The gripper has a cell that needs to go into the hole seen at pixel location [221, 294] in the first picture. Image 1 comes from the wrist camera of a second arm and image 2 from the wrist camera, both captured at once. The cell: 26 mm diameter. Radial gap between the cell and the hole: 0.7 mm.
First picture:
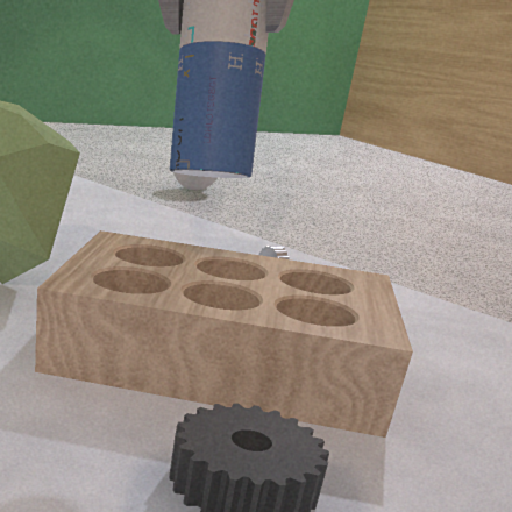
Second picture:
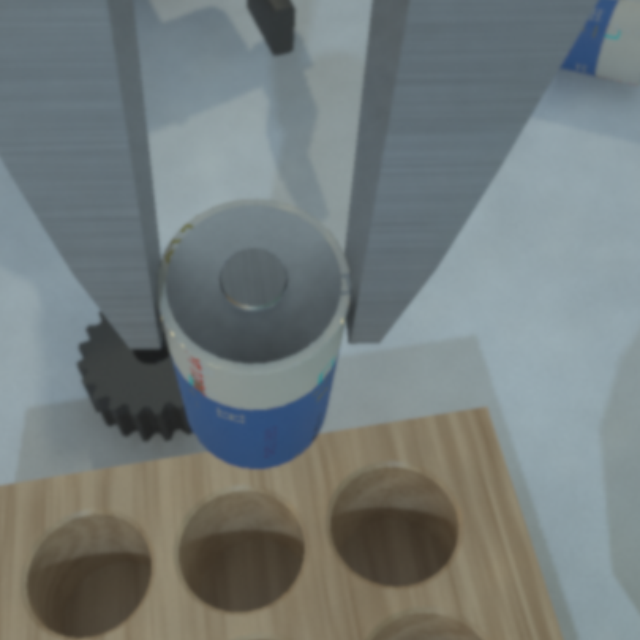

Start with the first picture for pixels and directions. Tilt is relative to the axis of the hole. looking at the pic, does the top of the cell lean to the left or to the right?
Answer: left

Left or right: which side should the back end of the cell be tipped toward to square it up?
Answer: Right

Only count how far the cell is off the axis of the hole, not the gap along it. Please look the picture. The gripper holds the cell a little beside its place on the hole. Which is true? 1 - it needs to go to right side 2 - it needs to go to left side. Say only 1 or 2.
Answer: 1

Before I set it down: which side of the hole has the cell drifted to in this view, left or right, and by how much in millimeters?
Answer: Left, 9.8 millimeters

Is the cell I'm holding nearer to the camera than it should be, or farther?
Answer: It's nearer than it should be.

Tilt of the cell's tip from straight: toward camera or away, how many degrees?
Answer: Toward, 14°
